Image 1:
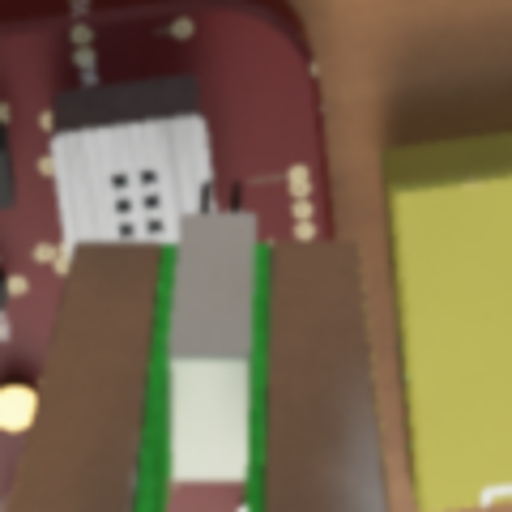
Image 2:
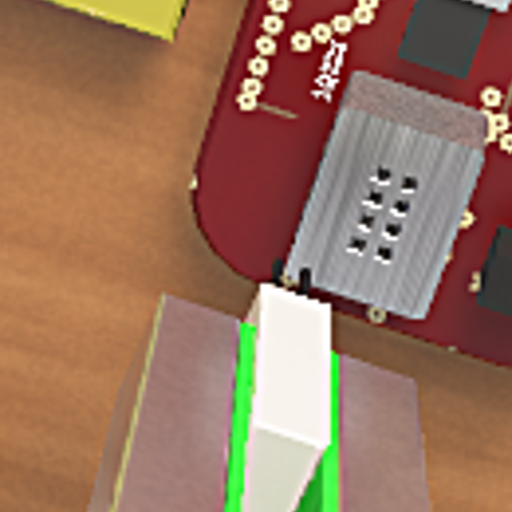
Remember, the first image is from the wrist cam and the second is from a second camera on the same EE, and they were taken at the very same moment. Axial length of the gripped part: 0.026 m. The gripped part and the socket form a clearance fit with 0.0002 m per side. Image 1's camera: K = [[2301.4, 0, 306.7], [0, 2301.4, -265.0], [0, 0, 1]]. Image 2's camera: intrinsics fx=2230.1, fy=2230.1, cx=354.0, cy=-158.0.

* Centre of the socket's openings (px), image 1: (139, 216)
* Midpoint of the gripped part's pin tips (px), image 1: (222, 224)
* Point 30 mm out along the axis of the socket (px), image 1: (157, 423)
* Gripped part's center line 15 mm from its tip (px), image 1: (215, 331)
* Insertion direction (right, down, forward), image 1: [-0.11, -0.34, 0.93]
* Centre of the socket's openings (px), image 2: (383, 215)
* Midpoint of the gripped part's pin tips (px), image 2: (275, 301)
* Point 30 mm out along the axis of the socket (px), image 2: (344, 405)
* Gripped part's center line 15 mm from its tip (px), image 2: (269, 404)
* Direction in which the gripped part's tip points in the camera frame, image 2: [0.00, -0.36, 0.93]
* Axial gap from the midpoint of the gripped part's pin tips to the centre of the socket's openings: 1.13 cm
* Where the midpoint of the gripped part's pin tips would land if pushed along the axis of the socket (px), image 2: (293, 236)
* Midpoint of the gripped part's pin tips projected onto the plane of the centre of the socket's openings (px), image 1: (212, 156)

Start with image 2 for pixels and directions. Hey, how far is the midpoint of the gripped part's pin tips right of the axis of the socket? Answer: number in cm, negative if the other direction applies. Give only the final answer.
-0.75

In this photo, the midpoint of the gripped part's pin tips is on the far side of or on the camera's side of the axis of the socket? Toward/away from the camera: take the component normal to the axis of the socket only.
Far side

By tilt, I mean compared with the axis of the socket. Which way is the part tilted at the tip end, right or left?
Left

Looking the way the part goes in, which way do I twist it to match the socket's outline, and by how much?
Counterclockwise, 5°

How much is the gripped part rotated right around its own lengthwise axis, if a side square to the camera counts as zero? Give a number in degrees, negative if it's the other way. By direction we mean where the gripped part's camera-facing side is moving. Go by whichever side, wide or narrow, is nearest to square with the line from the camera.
19
